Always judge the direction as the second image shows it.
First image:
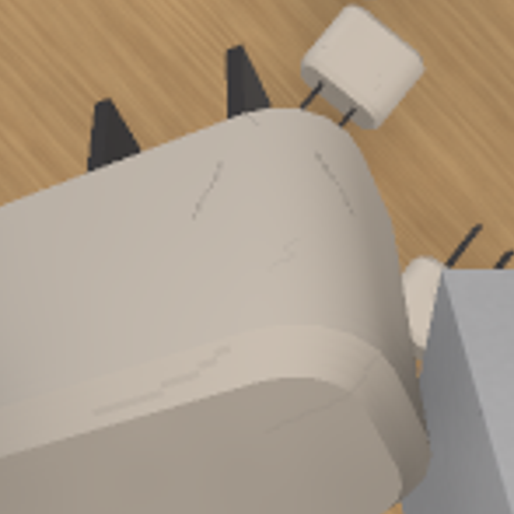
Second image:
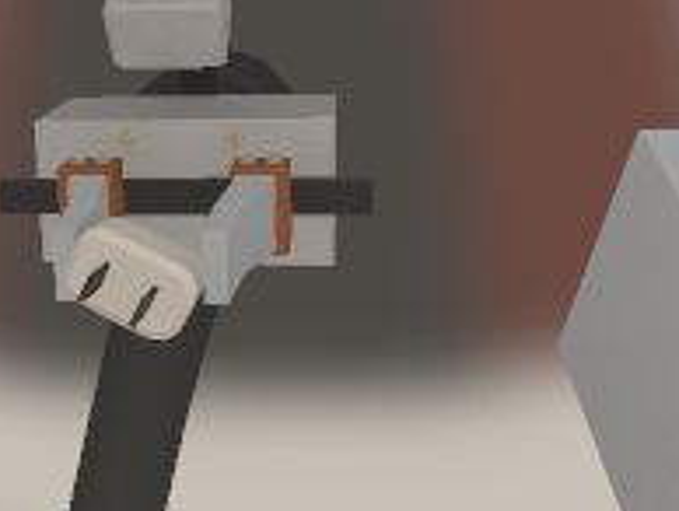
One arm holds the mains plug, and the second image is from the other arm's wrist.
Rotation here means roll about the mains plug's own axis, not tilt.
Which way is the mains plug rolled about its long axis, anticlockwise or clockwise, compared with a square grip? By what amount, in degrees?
clockwise, 26 deg

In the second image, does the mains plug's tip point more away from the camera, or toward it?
toward

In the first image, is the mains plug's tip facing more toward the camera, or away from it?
away

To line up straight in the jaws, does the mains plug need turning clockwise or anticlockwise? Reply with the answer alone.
anticlockwise
